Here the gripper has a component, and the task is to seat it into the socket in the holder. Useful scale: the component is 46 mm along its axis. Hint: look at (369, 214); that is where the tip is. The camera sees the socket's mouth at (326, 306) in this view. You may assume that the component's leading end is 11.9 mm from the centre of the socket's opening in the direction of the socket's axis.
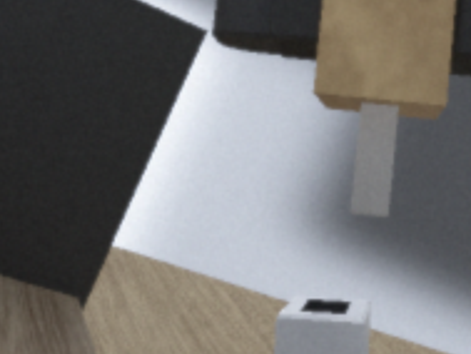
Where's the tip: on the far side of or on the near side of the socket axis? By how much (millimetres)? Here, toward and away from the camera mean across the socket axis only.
near side, 1.3 mm
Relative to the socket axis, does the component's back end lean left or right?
right
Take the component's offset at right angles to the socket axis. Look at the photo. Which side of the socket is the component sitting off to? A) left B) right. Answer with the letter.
B
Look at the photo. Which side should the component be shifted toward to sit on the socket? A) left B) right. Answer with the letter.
A
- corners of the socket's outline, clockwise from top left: (308, 298), (351, 301), (345, 314), (299, 311)
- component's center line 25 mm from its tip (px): (388, 23)
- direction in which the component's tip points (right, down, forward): [-0.10, 0.98, -0.14]
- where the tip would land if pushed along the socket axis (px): (366, 310)
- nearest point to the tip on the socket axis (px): (330, 211)
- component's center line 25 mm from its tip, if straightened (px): (377, 21)
